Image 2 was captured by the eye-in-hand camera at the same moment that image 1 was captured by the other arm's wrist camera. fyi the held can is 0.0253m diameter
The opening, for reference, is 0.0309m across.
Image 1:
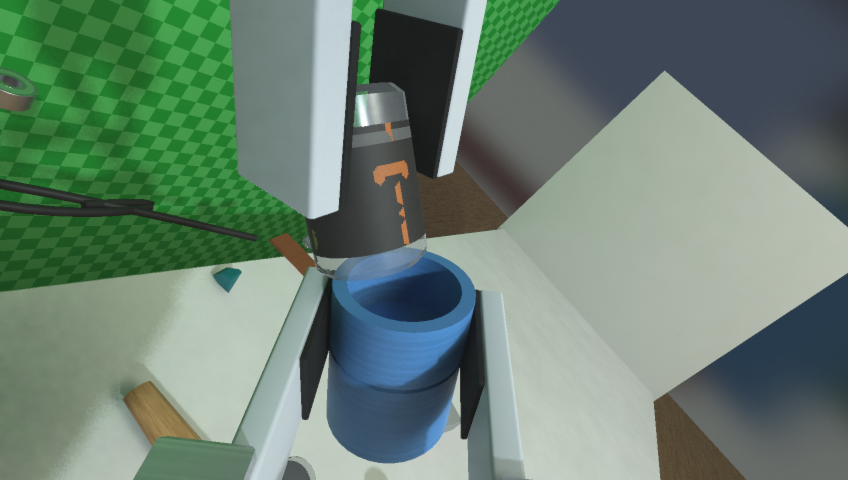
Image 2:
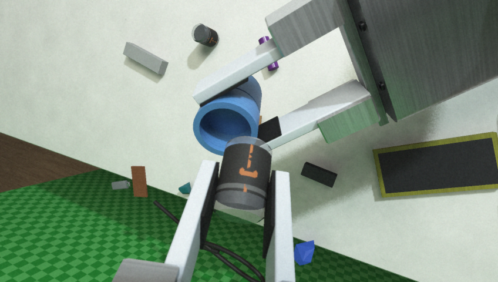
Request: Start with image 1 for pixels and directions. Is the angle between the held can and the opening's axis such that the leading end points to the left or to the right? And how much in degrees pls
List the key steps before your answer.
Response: Leading end at (373, 263)
20 mm back along its center line: (358, 176)
If it were straight, that would be at (381, 182)
The difference has a component of 25.9 px to the left
At about 4.77 px/mm, that's 25.9 / 4.77 = 5.4 mm
Its tail end leans asin(5.4 / 20) = 16° that way, so its leading end points to the right
Final answer: Right, 16°
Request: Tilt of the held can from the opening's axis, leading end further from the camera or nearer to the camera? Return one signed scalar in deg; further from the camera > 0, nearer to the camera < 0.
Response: -14
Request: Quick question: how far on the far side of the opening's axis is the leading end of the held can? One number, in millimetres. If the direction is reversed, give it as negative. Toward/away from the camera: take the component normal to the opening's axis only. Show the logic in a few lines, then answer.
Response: Image 1: leading end at (373, 263), opening at (405, 283)
Image 2: leading end at (249, 147), opening at (225, 131)
Let g be the gap along the axis, d the offset away from image 1's camera, and s the offset to the right in image 1
s ≈ -8.3 mm
In image 1 it looks 3.7 mm out along the axis: 0.82 g + 0.58 d + 0.02 s = 3.7
In image 2 it looks 14.8 mm across the axis (right is positive): -0.65 d - 0.76 s = 14.8
Solving: g = 14.0 mm, d = -13.1 mm
Final answer: -13.1
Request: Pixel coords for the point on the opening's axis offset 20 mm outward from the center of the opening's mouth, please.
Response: (414, 218)
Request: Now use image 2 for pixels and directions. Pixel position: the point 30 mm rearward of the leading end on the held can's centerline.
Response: (240, 200)
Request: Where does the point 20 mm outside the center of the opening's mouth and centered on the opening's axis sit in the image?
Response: (218, 152)
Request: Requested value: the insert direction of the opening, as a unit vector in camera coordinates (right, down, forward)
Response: [0.08, -0.57, 0.82]
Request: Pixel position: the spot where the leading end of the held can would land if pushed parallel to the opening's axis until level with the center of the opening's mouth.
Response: (251, 132)
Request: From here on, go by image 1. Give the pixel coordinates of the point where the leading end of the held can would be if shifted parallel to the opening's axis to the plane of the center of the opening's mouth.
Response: (369, 311)
